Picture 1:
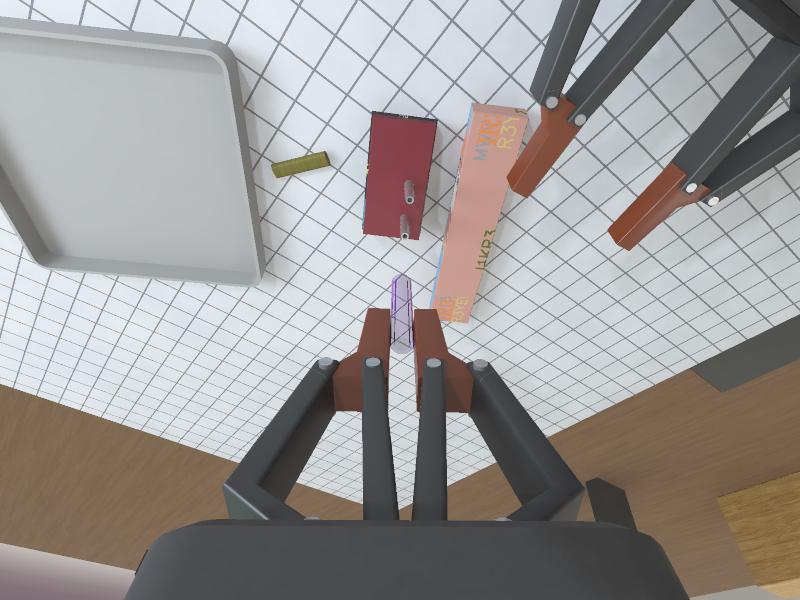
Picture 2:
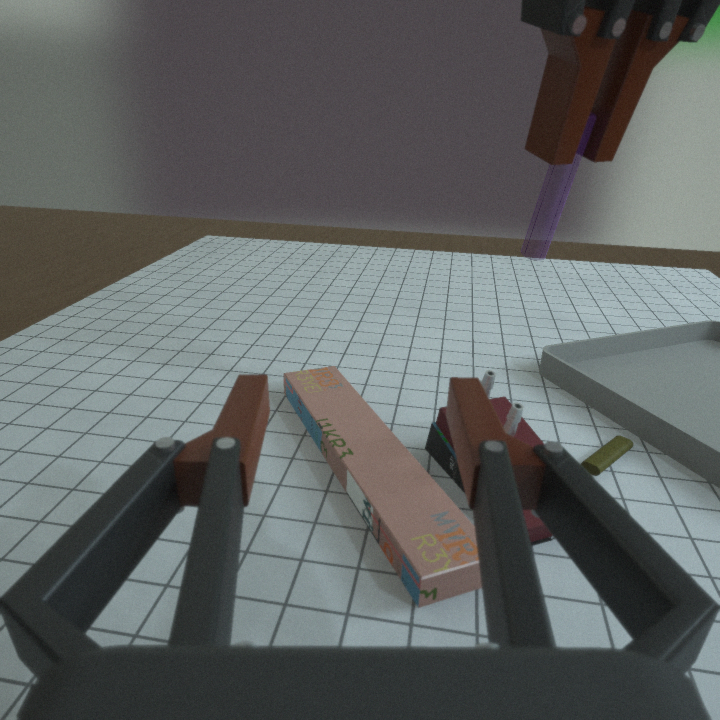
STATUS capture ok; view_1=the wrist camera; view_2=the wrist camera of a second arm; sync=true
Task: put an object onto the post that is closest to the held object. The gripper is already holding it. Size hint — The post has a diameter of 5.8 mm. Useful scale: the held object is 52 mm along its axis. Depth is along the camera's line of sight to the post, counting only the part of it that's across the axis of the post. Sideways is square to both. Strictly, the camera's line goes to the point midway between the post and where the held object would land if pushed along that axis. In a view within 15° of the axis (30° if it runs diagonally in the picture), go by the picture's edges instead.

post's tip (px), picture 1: (404, 236)
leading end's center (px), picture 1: (401, 282)
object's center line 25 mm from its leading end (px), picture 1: (401, 308)
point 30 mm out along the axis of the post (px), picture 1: (405, 258)
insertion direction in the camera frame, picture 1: [0.00, -0.51, 0.86]
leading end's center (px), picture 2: (532, 254)
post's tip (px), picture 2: (490, 373)
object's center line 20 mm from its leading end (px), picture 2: (549, 205)
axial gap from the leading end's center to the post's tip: 57.6 mm
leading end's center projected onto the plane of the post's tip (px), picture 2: (494, 373)
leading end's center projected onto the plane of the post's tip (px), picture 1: (401, 235)

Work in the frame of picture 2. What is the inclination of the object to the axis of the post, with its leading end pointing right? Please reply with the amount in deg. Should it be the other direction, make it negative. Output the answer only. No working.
-1.3

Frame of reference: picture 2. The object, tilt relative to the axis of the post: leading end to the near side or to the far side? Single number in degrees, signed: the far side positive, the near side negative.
1.7

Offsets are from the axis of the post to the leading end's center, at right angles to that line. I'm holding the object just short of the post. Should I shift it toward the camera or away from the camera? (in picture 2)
I should shift it toward the camera.
